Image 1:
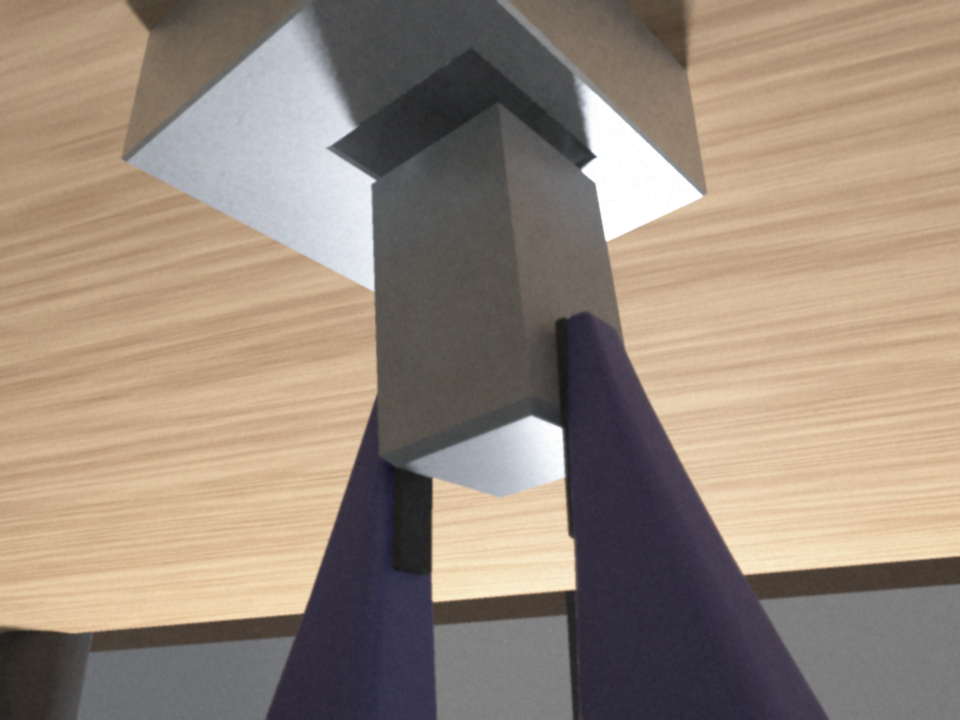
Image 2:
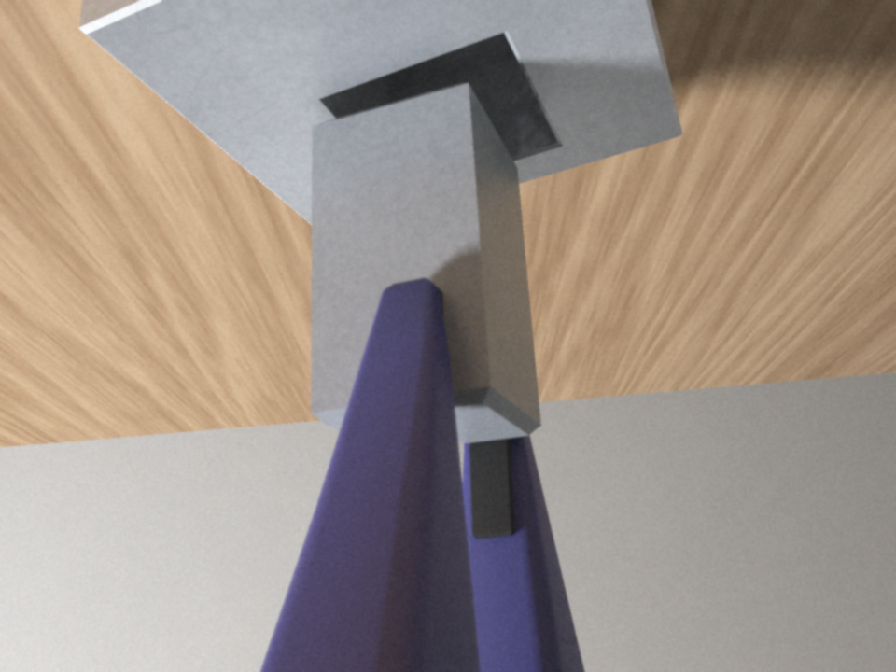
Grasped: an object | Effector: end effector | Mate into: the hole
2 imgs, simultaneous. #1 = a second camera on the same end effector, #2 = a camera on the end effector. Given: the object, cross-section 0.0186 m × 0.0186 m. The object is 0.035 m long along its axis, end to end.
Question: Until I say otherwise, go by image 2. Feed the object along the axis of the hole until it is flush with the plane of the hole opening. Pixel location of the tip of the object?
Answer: (419, 133)

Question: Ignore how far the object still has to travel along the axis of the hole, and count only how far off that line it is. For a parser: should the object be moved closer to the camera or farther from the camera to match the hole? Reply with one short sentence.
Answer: It should be moved closer to the camera.

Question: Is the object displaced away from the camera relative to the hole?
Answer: Yes

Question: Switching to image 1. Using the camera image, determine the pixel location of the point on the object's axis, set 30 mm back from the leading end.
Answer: (509, 412)

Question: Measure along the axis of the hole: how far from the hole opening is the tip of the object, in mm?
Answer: 0.9 mm

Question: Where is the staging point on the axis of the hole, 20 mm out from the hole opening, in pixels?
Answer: (464, 303)

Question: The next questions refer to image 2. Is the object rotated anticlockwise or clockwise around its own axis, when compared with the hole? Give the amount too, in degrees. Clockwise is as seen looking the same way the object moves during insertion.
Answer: clockwise, 2°

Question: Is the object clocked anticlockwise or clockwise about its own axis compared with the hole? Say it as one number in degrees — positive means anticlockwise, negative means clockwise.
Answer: -2

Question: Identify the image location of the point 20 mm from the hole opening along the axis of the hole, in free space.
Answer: (464, 275)

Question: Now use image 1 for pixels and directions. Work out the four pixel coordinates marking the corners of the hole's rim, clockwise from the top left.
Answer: (330, 148), (470, 50), (593, 156), (457, 230)

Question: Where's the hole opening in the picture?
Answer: (463, 152)

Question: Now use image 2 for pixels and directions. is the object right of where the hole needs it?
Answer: no

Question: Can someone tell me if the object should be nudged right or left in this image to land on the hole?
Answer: It should be nudged right.

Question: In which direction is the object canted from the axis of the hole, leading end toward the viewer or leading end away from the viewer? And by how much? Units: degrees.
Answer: toward, 3°

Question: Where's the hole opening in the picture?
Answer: (448, 124)

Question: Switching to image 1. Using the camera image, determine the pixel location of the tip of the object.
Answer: (484, 175)

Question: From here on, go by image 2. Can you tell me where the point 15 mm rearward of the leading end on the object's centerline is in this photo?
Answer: (425, 254)

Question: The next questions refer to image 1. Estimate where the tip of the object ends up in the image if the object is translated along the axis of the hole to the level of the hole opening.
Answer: (484, 168)

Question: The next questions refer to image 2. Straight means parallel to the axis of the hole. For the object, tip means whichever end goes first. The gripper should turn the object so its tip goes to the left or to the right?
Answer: So the tip goes to the left.

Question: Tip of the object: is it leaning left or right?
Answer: Right.

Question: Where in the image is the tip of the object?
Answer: (420, 139)

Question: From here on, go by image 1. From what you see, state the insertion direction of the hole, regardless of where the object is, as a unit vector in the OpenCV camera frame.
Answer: [-0.01, -0.89, 0.46]

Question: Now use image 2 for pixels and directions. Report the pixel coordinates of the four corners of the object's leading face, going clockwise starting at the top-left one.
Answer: (326, 120), (460, 83), (504, 157), (386, 185)
